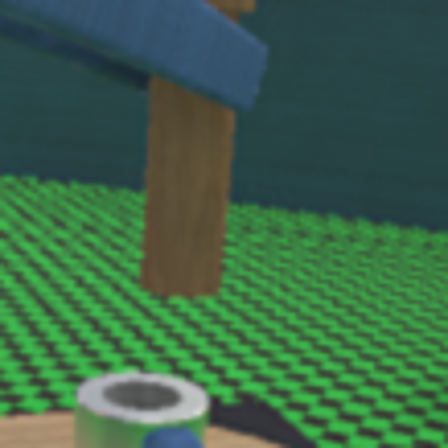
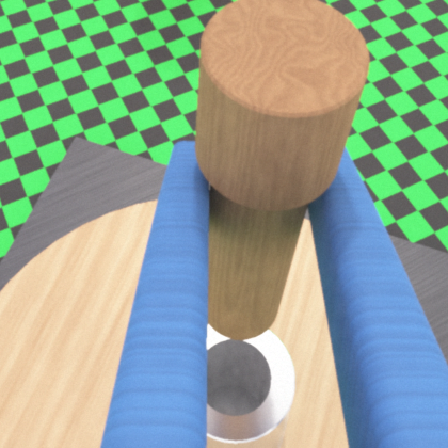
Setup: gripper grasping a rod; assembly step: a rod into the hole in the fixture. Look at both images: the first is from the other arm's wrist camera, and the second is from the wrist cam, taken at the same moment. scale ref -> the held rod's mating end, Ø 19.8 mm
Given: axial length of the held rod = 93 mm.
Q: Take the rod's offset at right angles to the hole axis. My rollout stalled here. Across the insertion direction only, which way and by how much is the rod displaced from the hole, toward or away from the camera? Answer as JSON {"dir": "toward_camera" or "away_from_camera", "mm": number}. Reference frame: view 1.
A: {"dir": "away_from_camera", "mm": 5.4}
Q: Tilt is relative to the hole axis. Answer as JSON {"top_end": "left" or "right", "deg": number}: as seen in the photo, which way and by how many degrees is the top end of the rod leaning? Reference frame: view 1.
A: {"top_end": "right", "deg": 2}
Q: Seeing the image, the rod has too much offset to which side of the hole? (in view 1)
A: The right
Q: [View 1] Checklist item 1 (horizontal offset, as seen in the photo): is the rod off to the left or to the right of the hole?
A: Right
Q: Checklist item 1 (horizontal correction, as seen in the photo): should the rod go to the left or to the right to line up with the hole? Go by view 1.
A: Left
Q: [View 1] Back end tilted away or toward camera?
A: toward
